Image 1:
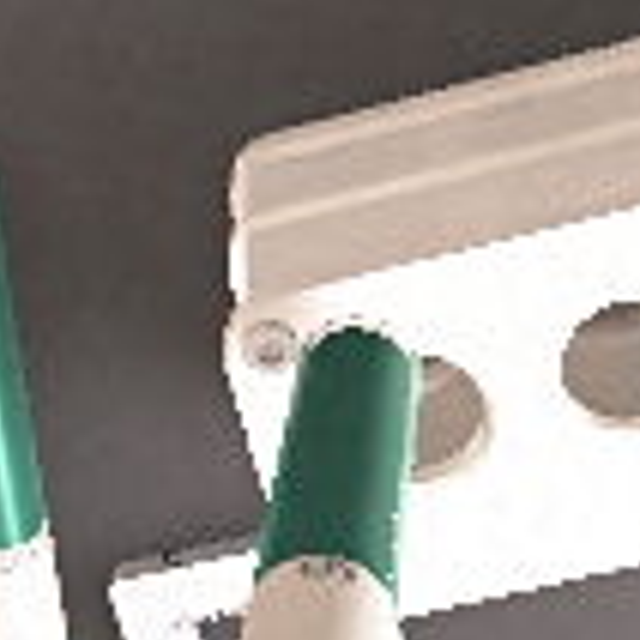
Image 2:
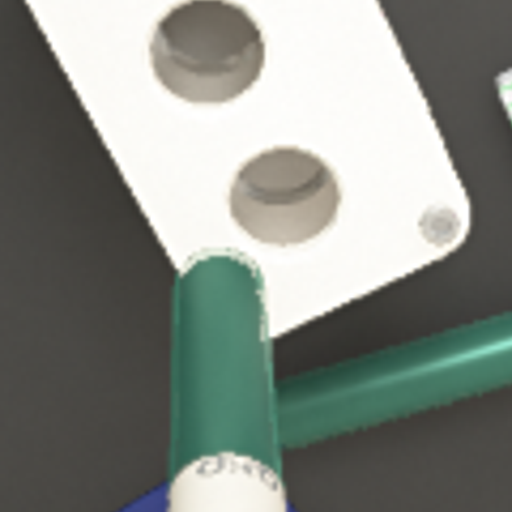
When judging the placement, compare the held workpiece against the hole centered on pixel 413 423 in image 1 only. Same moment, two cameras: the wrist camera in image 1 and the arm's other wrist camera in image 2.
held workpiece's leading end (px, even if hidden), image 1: (358, 368)
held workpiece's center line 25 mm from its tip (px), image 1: (342, 475)
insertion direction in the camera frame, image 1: [0.00, -0.50, 0.87]
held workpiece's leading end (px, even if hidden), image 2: (219, 284)
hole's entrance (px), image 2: (284, 205)
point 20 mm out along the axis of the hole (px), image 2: (289, 254)
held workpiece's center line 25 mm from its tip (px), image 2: (222, 375)
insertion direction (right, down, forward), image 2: [-0.16, -0.38, 0.91]
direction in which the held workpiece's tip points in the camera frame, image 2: [-0.17, -0.47, 0.87]
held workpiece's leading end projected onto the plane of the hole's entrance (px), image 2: (220, 261)
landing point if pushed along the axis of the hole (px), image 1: (355, 332)

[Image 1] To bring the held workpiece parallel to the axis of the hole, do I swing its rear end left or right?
right

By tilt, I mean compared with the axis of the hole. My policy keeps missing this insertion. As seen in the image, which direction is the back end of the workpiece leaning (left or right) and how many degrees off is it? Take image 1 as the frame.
Left, 6 degrees

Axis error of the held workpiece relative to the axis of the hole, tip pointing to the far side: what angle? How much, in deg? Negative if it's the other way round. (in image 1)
1

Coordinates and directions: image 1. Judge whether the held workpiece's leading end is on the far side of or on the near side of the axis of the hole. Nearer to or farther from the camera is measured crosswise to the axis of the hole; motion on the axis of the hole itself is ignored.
near side
